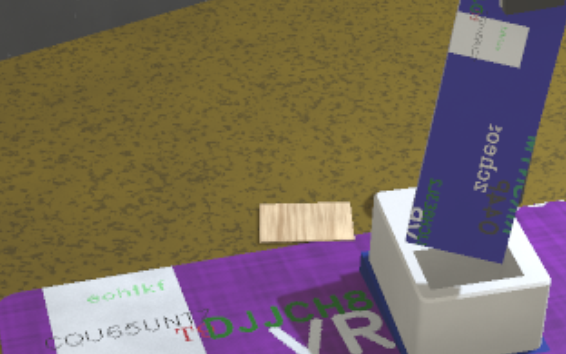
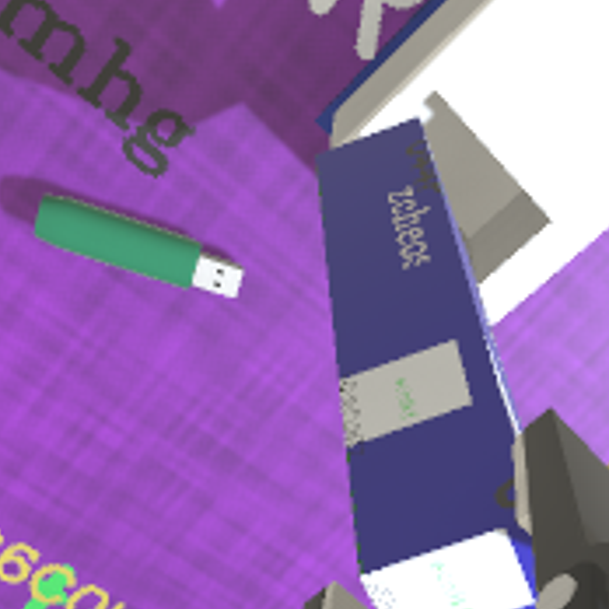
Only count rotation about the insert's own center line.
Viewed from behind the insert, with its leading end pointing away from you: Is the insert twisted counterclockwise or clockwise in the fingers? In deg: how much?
Clockwise, 24°
